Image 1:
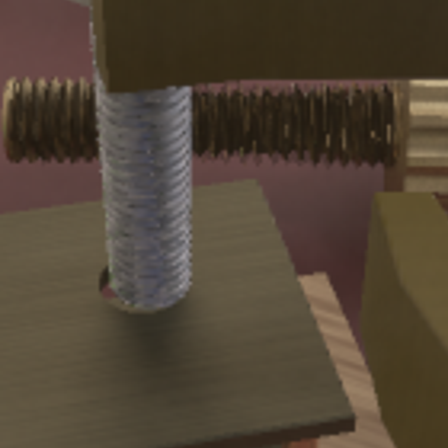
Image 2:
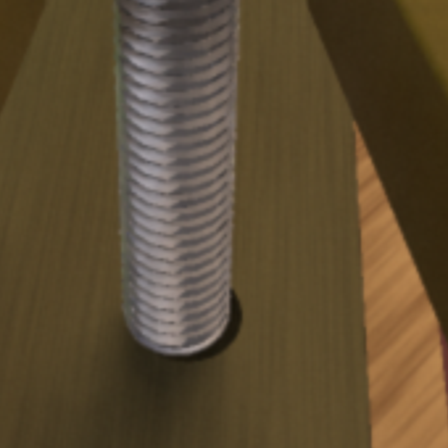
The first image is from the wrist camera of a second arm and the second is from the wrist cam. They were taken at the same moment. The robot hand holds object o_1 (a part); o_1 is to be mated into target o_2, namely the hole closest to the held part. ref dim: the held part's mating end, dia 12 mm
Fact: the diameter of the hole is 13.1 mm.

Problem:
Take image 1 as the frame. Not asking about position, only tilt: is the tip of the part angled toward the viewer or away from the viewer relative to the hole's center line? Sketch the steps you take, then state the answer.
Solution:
Tip at [150, 281]
30 mm back along its center line: [144, 122]
If it were straight, that would be at [143, 108]
The difference has a component of 13.1 px toward the viewer
At about 4.49 px/mm, that's 13.1 / 4.49 = 2.9 mm
Its top leans asin(2.9 / 30) = 6° that way, so its tip points away from the viewer
Answer: Away

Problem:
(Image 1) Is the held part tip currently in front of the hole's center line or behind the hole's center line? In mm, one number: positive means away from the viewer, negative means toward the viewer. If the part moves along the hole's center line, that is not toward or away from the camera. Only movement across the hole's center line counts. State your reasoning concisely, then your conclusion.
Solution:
Image 1: tip at [150, 281], hole at [143, 281]
Image 2: tip at [176, 312], hole at [184, 310]
Let g be the gap along the axis, d the offset away from image 1's camera, and s the offset to the right in image 1
s ≈ 1.0 mm
In image 1 it looks 0.0 mm out along the axis: 0.74 g + 0.67 d = 0.0
In image 2 it looks -0.8 mm across the axis (right is positive): 1.0 d - 0.1 s = -0.8
Solving: g = 0.6 mm, d = -0.7 mm
Answer: -0.7

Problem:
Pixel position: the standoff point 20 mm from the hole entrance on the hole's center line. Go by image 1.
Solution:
[138, 171]

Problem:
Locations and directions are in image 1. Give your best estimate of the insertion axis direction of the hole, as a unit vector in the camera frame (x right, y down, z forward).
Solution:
[0.02, 0.74, 0.67]

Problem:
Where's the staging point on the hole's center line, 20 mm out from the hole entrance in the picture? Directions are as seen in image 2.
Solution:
[203, 188]

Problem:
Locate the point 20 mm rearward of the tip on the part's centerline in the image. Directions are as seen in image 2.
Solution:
[176, 185]

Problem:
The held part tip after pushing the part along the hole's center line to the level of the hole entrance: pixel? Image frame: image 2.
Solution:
[175, 316]

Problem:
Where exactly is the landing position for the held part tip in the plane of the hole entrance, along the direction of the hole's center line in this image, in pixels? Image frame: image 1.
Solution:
[150, 284]
